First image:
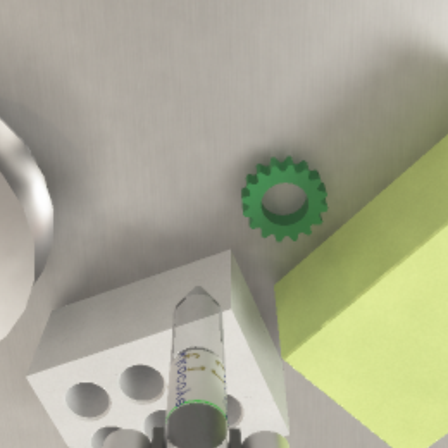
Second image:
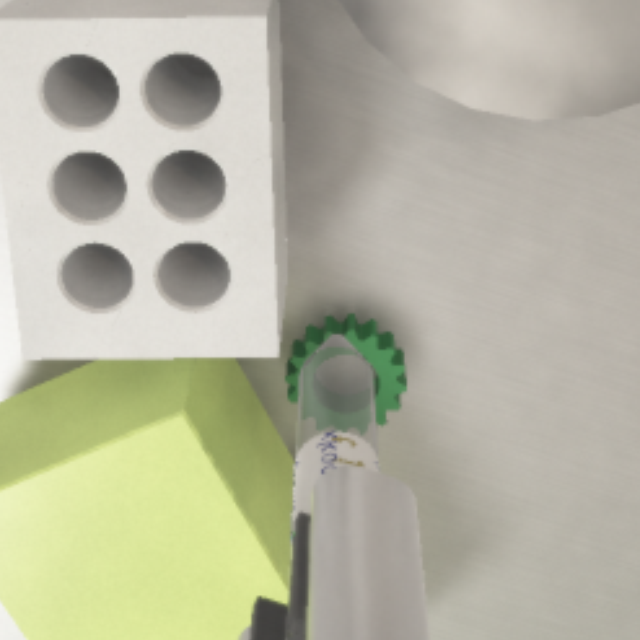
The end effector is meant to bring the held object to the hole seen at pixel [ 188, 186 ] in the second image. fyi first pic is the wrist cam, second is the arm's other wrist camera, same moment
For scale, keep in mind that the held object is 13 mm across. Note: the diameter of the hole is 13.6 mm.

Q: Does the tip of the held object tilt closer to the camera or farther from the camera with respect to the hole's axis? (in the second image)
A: Closer
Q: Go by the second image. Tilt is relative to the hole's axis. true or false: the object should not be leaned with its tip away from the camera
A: false
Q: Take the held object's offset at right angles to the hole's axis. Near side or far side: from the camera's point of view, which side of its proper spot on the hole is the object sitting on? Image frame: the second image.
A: Far side
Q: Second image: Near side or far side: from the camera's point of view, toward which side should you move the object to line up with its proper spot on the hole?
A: Near side
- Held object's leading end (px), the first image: (198,290)
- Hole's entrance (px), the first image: (141,384)
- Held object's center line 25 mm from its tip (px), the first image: (197,347)
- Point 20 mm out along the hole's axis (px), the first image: (132,435)
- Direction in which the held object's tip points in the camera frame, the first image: [0.00, -0.32, 0.95]
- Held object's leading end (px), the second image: (336,341)
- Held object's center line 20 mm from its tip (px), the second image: (336,408)
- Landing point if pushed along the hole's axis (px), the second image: (336,331)
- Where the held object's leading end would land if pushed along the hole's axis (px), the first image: (199,283)
